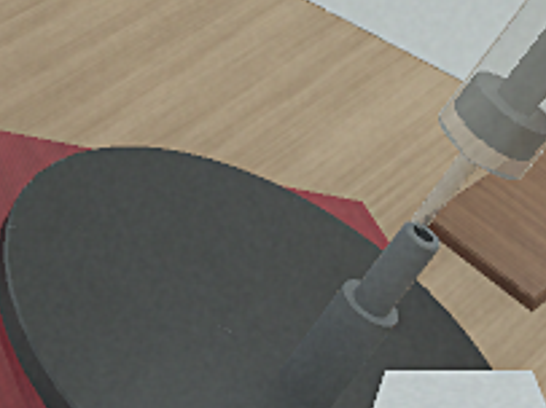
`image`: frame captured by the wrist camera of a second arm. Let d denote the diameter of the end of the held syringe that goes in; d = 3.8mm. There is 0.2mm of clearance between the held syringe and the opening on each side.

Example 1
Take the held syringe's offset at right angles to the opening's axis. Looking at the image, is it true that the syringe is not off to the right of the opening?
Yes
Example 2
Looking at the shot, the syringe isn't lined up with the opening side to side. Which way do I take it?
Right
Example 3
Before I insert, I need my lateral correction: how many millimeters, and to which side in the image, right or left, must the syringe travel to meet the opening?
1.8 mm, right
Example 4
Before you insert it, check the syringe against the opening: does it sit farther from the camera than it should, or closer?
Farther
